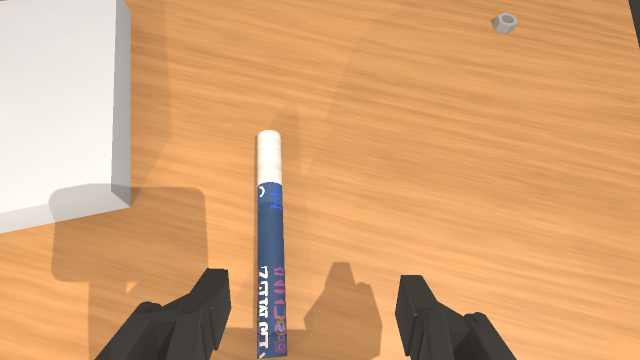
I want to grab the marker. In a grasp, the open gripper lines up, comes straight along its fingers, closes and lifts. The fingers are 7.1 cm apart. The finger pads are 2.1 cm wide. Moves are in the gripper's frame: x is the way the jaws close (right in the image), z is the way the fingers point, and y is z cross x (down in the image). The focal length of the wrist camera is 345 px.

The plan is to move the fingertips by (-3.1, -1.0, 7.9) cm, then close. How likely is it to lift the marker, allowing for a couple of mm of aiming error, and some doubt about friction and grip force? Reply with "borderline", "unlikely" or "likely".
borderline
